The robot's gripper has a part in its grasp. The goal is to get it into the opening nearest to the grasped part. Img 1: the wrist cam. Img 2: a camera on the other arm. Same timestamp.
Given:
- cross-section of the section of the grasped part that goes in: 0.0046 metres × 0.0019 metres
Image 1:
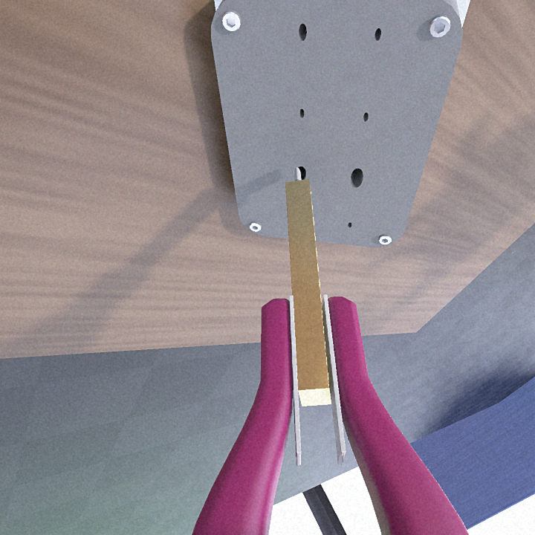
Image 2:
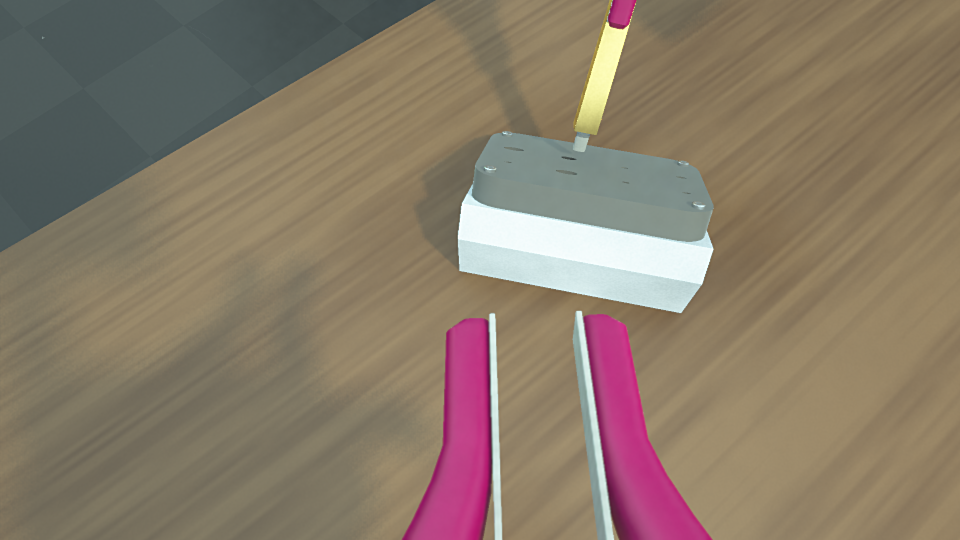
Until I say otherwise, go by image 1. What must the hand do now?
Tilt the part's rear end 10° to the left and 6° further from the camera, pivoting on its tip. Roll it 7° clockwise, as seen from its rear end. Move the part 1.1 mm to the right and 2.7 mm further from the camera. Then push it straight in.
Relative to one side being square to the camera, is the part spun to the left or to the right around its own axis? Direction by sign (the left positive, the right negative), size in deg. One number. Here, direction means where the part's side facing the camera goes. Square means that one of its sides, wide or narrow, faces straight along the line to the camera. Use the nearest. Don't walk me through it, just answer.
+3
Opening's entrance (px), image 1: (301, 173)
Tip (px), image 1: (297, 173)
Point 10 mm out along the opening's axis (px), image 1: (296, 197)
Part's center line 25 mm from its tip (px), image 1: (302, 235)
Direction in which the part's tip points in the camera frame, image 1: [0.00, -0.75, 0.66]
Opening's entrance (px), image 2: (568, 158)
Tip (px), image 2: (578, 150)
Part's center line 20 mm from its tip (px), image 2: (594, 98)
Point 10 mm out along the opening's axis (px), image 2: (574, 131)
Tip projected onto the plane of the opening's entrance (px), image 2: (576, 159)
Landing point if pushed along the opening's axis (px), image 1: (298, 166)
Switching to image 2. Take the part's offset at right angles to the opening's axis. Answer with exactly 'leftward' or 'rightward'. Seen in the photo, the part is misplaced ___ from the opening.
rightward
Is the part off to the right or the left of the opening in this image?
The right
